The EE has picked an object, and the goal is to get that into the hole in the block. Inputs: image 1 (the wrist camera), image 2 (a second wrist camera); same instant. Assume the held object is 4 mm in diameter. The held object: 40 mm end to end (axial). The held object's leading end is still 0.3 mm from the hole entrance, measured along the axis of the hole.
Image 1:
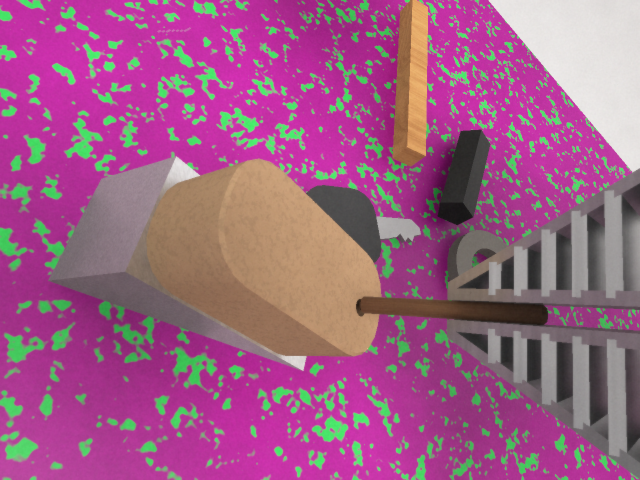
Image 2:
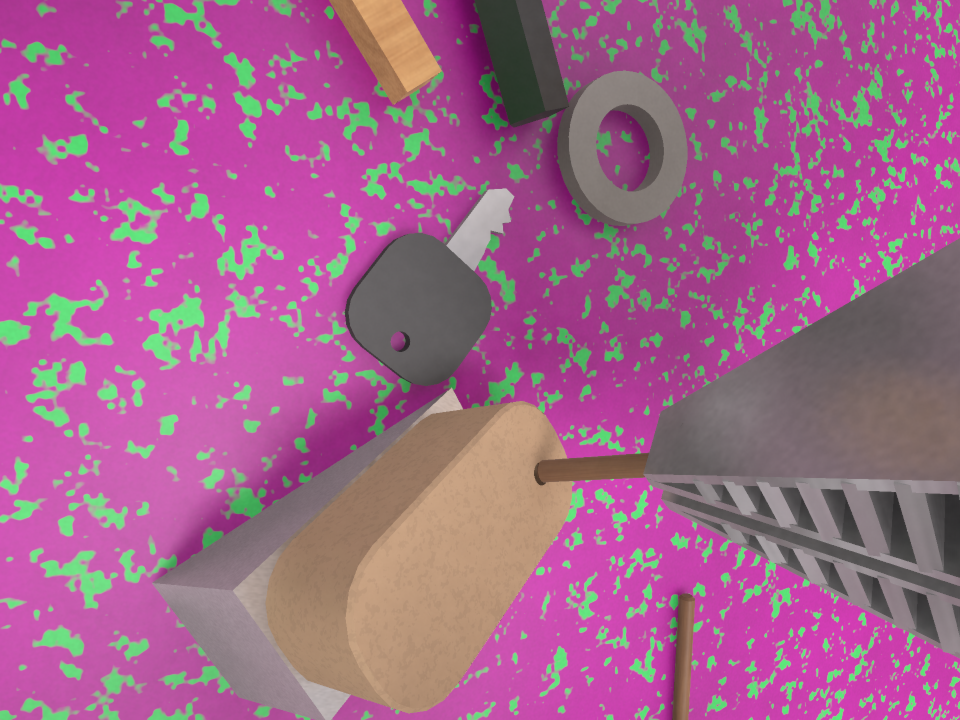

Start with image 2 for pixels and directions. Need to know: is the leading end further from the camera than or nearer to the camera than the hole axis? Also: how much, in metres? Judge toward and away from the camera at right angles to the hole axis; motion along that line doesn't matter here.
0.001 m nearer
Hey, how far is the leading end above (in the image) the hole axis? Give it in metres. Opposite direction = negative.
0.000
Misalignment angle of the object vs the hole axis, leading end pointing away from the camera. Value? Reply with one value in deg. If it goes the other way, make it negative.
-7
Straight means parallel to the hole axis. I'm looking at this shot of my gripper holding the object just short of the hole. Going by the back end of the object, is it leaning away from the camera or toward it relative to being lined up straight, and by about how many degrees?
Away from the camera, 7°
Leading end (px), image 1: (361, 304)
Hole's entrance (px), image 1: (360, 307)
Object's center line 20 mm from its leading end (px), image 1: (443, 309)
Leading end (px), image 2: (540, 471)
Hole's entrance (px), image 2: (541, 473)
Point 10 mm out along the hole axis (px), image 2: (587, 471)
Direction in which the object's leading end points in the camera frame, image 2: [-0.81, 0.14, 0.57]
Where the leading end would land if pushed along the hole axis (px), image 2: (539, 471)
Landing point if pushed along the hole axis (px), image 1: (360, 304)
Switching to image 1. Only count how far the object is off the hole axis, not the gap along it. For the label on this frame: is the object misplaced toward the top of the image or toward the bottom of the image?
Top
